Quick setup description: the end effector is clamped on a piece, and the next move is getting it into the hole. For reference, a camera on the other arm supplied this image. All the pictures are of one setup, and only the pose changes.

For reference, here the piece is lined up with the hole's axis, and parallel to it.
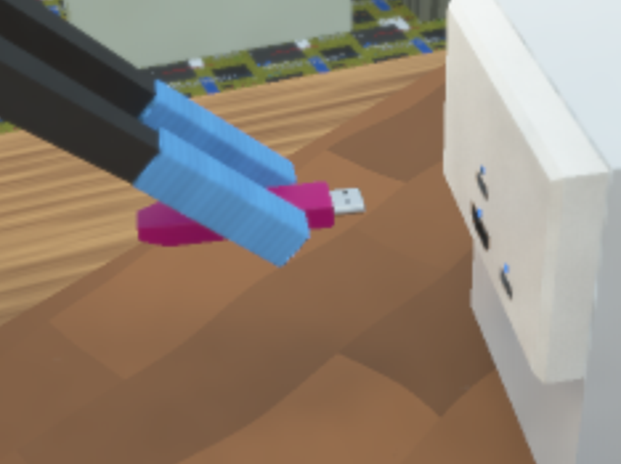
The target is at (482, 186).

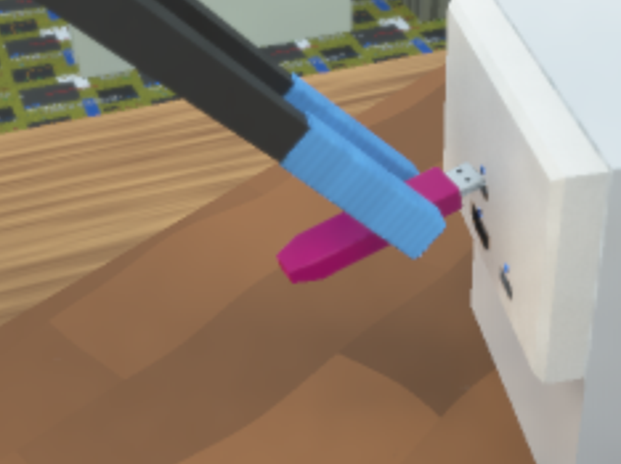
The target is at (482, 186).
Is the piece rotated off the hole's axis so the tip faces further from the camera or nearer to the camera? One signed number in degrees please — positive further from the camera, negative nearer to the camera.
7.4
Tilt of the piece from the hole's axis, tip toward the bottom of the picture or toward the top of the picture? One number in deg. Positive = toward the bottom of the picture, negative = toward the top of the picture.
-18.8
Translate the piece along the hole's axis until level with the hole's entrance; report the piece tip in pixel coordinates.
(482, 172)

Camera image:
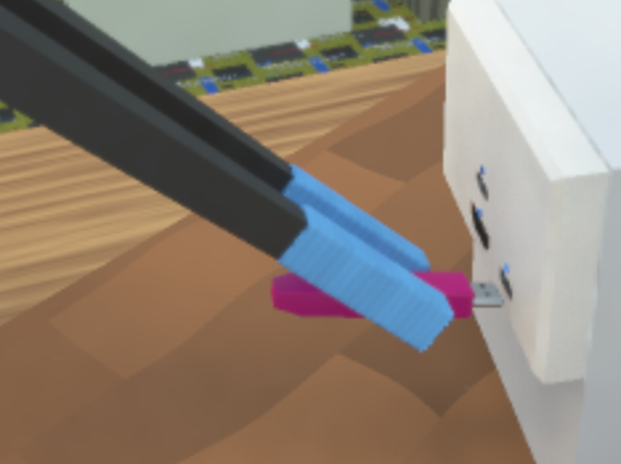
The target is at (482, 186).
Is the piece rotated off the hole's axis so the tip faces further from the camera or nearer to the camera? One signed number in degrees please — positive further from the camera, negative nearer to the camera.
4.2
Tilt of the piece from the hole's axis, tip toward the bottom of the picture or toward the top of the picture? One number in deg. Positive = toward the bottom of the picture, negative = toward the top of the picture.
8.1
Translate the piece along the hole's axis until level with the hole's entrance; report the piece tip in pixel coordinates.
(508, 293)

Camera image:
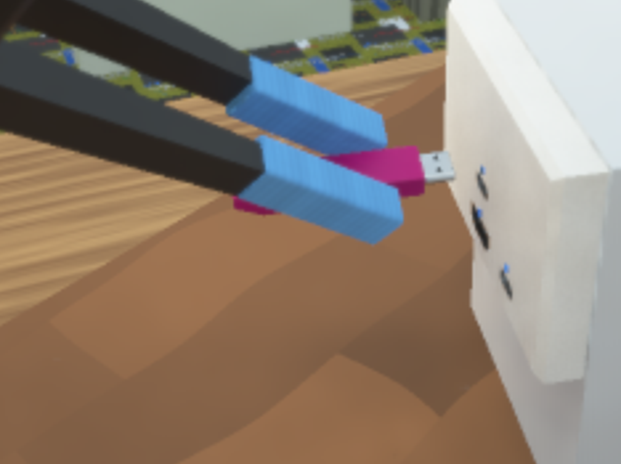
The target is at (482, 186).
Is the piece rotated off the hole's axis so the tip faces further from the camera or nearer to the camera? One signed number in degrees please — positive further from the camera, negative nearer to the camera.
-2.8
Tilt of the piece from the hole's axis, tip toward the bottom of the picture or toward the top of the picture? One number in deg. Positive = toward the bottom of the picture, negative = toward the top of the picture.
-0.7
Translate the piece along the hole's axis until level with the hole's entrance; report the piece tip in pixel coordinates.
(482, 162)

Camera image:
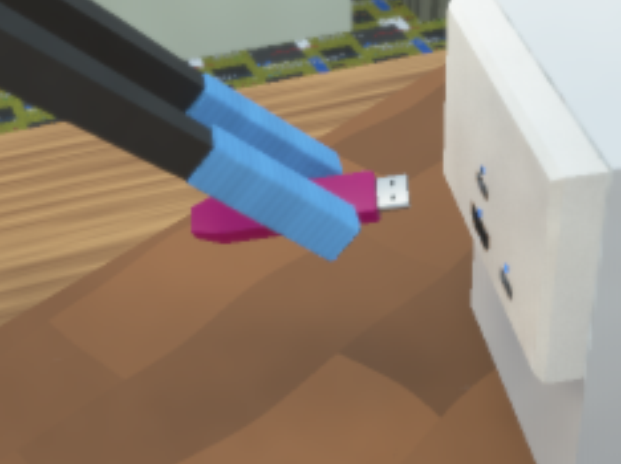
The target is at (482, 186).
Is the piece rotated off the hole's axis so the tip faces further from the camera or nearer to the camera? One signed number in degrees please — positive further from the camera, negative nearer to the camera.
-15.9
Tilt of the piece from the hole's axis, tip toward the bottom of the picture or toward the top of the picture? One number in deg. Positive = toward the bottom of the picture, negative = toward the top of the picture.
-1.7
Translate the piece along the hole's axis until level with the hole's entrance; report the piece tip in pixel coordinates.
(487, 182)

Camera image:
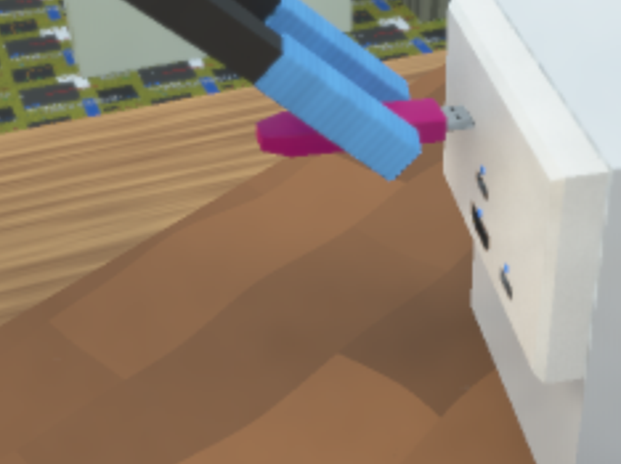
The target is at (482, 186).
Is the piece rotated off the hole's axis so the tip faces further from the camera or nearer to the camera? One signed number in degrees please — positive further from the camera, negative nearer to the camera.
7.2
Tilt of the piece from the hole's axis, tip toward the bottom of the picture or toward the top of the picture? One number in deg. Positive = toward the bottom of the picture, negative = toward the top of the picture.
0.1
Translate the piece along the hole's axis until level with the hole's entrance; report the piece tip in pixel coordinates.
(470, 116)

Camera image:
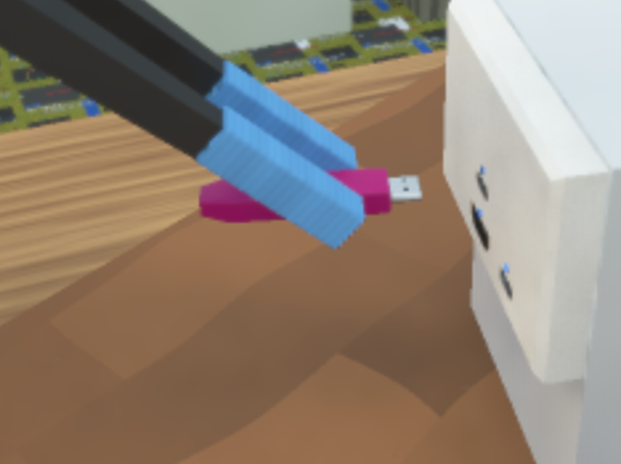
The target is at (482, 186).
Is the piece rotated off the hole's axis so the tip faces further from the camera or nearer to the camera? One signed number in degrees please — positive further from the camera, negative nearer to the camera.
-4.5
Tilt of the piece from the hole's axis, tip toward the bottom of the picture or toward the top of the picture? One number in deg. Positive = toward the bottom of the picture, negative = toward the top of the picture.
3.2
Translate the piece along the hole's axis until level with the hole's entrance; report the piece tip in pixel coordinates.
(480, 181)

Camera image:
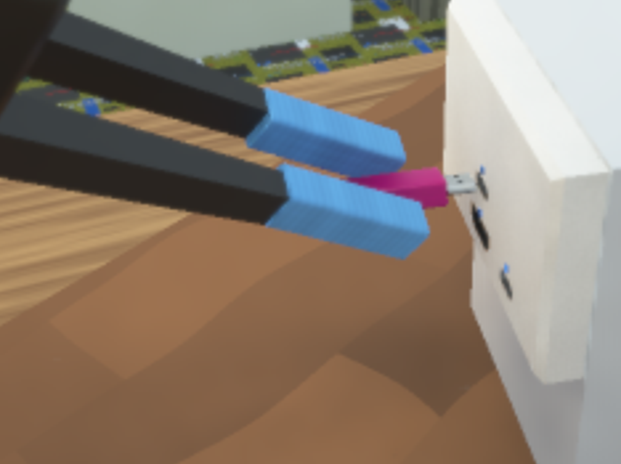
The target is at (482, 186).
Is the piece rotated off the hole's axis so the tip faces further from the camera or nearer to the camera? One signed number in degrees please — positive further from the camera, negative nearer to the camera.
-1.1
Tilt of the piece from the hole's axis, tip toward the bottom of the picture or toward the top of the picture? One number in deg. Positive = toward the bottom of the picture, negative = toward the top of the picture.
-0.7
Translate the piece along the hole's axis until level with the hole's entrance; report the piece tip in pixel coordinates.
(478, 181)
